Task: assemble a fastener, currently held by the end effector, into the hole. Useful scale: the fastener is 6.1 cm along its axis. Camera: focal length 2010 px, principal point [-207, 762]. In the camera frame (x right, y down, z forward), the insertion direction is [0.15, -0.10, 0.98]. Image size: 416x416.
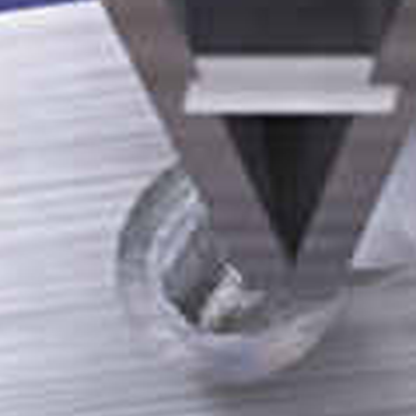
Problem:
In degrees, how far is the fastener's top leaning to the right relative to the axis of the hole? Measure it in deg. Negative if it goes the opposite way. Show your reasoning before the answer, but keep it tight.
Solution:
Tip at [233, 259]
30 mm back along its center line: [373, 166]
If it were straight, that would be at [277, 165]
The difference has a component of 97.4 px to the right
At about 22.14 px/mm, that's 97.4 / 22.14 = 4.4 mm
Its top leans asin(4.4 / 30) = 8° that way, so its tip points to the left
Final answer: +8
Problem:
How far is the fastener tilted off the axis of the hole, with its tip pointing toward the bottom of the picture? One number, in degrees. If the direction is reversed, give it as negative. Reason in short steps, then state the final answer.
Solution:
Tip at [233, 259]
30 mm back along its center line: [373, 166]
If it were straight, that would be at [277, 165]
The difference has a component of 2.8 px toward the bottom of the picture
At about 22.08 px/mm, that's 2.8 / 22.08 = 0.1 mm
Its top leans asin(0.1 / 30) = 0° that way
Final answer: 0
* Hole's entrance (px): [231, 264]
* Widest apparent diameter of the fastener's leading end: 160 px
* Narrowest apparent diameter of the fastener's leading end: 154 px
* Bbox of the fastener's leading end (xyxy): [155, 179, 311, 338]
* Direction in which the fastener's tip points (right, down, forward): [0.00, -0.11, 0.99]
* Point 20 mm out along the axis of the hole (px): [257, 210]
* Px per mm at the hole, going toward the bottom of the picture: 16.2
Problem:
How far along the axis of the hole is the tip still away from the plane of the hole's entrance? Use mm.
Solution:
Can't tell exactly when looking along the axis: probably 0 to 8 mm. A look from the side would settle it.
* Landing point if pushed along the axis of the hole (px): [229, 267]
